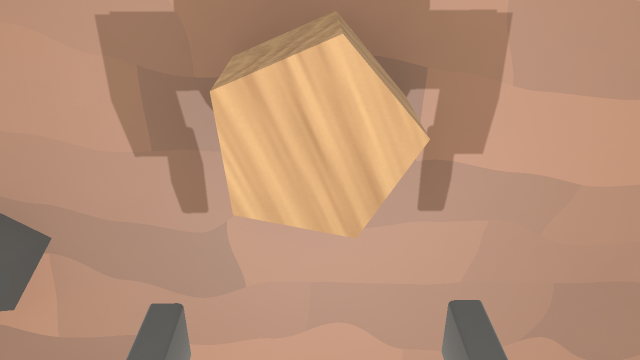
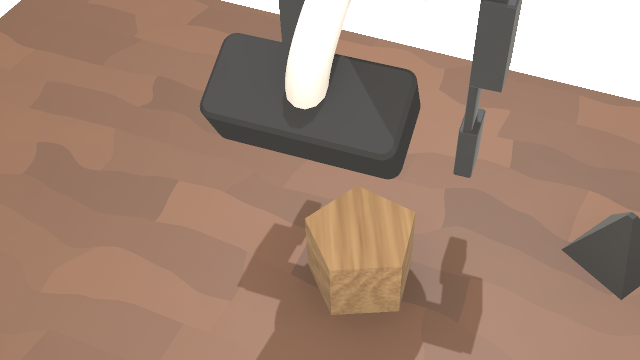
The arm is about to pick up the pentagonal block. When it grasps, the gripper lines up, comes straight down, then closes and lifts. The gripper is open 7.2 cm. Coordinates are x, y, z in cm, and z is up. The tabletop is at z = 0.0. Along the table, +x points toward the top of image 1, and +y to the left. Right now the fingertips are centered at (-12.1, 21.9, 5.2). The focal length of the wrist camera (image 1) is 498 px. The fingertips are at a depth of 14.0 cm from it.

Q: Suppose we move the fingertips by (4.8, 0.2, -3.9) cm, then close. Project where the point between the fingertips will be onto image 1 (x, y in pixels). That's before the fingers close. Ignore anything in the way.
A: (309, 119)

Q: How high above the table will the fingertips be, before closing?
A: 1.3 cm

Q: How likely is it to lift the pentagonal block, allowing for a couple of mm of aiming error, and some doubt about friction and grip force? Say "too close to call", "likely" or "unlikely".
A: likely
